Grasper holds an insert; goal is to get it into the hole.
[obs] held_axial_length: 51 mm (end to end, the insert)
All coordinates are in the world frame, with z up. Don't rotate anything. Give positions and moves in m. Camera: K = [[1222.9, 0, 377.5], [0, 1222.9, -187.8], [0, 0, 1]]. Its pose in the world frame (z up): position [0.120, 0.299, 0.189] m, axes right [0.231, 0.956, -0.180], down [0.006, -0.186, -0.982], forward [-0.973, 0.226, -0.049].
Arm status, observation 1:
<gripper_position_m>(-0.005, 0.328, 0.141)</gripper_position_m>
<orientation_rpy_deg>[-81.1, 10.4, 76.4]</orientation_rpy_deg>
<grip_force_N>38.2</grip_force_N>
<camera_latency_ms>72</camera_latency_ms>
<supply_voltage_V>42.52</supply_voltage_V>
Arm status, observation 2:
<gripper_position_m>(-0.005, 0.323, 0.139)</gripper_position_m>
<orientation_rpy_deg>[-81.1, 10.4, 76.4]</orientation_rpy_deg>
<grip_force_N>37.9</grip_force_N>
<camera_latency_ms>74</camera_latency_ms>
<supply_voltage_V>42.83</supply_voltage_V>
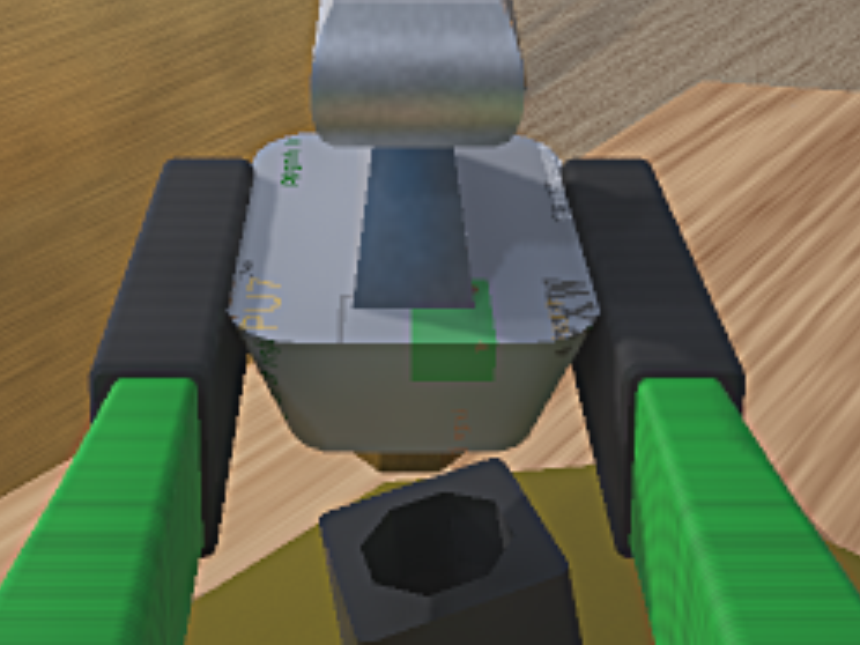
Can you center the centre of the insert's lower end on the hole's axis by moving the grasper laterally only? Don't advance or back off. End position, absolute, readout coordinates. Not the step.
(-0.001, 0.323, 0.139)
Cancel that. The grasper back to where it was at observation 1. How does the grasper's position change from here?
(0.000, 0.005, 0.002)
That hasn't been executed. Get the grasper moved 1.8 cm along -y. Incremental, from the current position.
(0.000, -0.018, 0.000)
